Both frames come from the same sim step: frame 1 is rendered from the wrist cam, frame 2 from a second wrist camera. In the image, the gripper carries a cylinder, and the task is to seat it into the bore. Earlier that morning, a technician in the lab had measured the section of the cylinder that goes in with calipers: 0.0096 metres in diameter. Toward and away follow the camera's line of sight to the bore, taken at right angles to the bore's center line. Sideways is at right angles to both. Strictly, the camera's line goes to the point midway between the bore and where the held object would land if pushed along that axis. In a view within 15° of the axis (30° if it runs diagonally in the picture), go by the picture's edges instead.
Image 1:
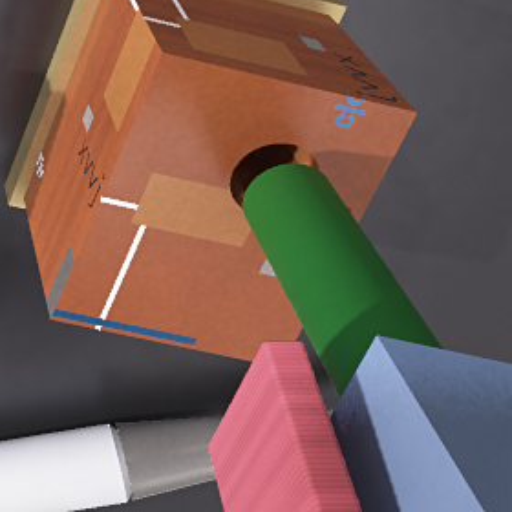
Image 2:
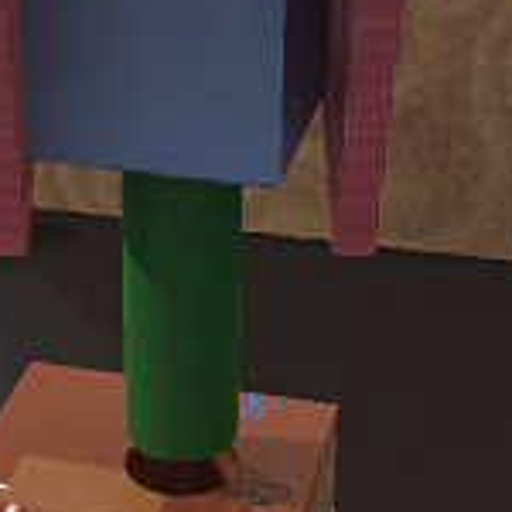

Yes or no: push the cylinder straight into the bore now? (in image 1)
Yes. It's lined up and straight, so guide it straight in.

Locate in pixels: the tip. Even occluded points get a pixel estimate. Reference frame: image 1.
(287, 200)

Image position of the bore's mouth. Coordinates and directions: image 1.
(274, 180)

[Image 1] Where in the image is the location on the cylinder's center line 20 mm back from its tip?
(380, 355)

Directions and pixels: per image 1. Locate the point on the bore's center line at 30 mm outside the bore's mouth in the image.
(420, 424)

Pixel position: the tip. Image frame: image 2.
(181, 428)

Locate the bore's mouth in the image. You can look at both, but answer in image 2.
(181, 462)

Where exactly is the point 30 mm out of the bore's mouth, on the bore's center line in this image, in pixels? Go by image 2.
(181, 147)

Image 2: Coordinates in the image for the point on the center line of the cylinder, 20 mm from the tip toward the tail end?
(181, 221)

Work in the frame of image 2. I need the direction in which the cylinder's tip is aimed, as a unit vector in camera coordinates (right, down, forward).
[0.00, 0.88, 0.47]

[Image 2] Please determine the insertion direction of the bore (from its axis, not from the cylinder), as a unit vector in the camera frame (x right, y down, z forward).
[0.00, 0.88, 0.47]

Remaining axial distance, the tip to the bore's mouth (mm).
3.4 mm

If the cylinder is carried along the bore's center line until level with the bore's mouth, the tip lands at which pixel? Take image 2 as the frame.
(181, 461)

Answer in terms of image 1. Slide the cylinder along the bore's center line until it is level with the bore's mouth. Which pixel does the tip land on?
(274, 179)

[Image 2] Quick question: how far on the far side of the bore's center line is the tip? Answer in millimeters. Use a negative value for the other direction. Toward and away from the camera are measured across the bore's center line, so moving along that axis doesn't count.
0.1
